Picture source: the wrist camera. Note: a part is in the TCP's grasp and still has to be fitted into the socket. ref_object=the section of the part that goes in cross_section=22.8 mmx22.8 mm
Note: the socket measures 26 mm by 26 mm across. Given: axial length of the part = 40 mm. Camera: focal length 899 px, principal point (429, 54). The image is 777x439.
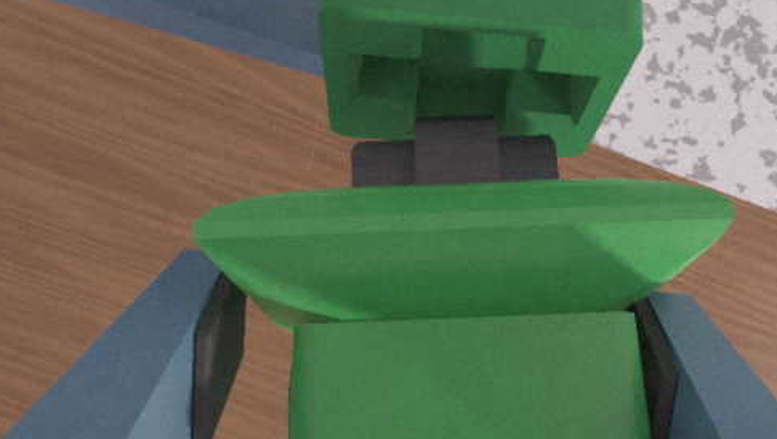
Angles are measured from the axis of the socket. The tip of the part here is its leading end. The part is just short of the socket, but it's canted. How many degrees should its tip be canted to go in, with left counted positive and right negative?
-7°

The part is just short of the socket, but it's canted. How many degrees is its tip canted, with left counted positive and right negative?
+7°

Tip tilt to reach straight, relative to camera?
3° away from the camera.

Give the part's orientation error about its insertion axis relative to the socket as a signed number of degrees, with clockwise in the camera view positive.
-3°

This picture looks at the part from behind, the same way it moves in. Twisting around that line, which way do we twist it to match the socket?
Clockwise.

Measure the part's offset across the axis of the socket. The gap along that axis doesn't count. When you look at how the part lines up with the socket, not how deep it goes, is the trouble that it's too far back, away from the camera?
Yes

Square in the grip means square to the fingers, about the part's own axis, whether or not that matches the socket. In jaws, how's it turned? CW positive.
-3°

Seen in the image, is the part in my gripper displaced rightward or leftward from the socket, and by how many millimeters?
Leftward, 1.4 mm

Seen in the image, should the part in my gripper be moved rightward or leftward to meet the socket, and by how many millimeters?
Rightward, 1.4 mm
